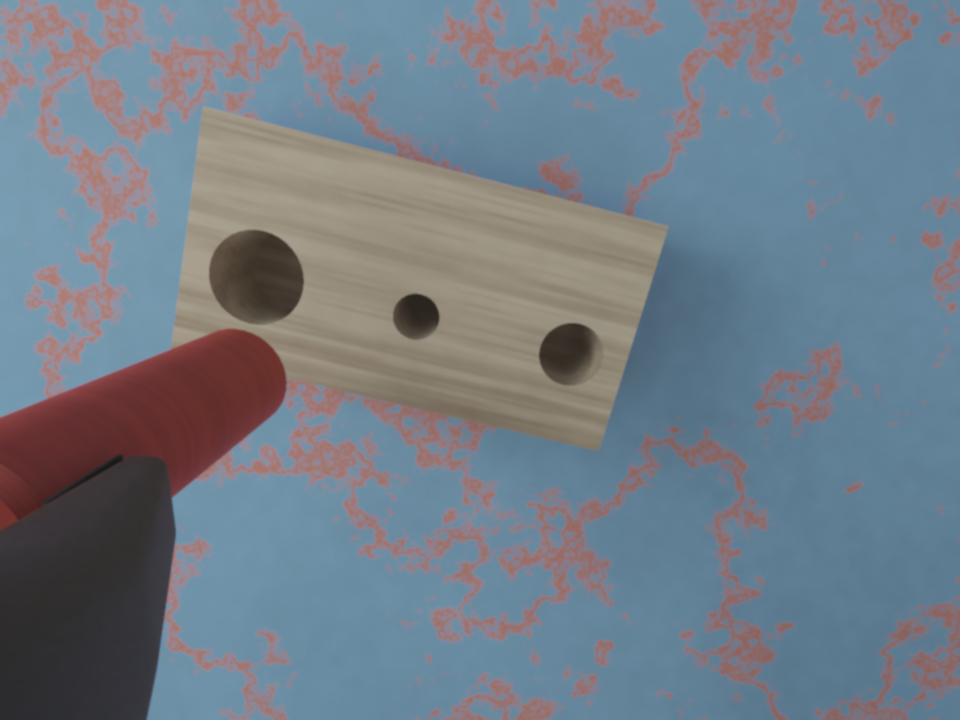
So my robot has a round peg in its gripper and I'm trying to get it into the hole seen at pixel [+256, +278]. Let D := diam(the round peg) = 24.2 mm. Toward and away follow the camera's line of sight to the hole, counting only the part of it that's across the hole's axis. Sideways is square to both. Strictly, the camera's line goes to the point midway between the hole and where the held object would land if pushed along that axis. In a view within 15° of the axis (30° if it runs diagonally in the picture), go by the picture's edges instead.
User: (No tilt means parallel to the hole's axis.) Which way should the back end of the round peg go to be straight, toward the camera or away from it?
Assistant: Toward the camera, by 5°.
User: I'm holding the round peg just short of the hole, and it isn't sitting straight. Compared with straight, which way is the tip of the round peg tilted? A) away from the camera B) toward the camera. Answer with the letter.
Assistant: B
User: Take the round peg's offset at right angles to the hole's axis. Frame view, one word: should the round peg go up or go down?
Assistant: up
